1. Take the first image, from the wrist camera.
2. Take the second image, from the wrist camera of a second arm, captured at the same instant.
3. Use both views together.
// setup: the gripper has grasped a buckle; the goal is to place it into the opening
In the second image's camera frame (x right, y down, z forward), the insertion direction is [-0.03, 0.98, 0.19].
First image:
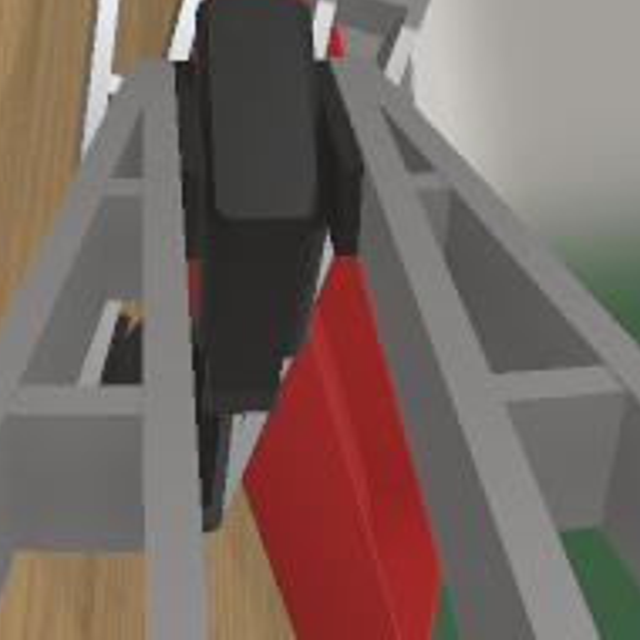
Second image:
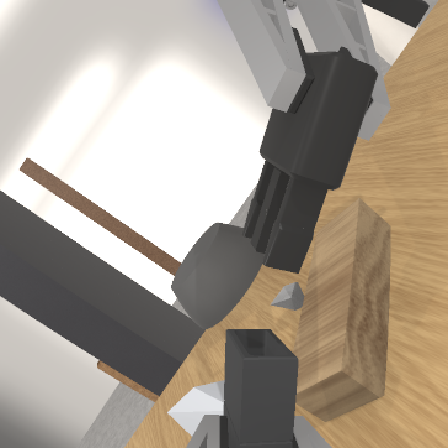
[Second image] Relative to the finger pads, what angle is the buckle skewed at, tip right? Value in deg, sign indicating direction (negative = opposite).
0

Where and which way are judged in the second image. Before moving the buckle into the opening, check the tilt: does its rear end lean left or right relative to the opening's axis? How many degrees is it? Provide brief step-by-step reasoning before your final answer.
Tip at (268, 252)
30 mm back along its center line: (314, 112)
If it were straight, that would be at (273, 108)
The difference has a component of 39.7 px right
At about 4.97 px/mm, that's 39.7 / 4.97 = 8.0 mm
Its rear end leans asin(8.0 / 30) = 15° that way, so its tip points left
Final answer: Right, 15°

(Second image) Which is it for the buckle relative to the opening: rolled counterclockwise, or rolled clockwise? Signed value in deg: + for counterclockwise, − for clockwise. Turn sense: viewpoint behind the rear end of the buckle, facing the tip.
+6

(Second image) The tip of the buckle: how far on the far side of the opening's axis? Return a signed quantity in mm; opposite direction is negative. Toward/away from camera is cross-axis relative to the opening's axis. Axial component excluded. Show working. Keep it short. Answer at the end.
The second image: tip at (268, 252), opening at (258, 341)
The first image: tip at (236, 331), opening at (186, 415)
Let g be the gap along the axis, d the offset away from the second image's camera, and s the offset to the right in the second image
s ≈ 1.2 mm
In the second image it looks 18.4 mm out along the axis: 0.97 g + 0.24 d = 18.4
In the first image it looks 9.7 mm out along the axis: 0.27 g - 0.79 d - 0.54 s = 9.7
Solving: g = 20.5 mm, d = -6.1 mm
Final answer: -6.1

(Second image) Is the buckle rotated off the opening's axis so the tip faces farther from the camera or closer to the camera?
Farther

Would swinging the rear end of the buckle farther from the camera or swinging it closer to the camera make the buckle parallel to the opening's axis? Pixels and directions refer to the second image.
Farther
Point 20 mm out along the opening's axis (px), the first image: (228, 386)
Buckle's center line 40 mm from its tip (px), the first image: (259, 107)
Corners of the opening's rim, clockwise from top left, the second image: (233, 330), (266, 329), (289, 355), (249, 355)
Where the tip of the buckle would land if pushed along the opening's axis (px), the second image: (264, 348)
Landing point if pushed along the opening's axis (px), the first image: (192, 367)

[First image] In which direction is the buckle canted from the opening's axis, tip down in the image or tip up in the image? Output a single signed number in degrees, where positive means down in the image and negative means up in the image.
+16

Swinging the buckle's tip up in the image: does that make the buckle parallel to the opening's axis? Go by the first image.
Yes

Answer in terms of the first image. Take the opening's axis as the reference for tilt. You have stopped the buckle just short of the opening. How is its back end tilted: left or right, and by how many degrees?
Left, 11°

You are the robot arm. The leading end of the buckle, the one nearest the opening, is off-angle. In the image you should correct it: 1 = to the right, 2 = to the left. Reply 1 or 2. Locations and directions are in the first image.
2
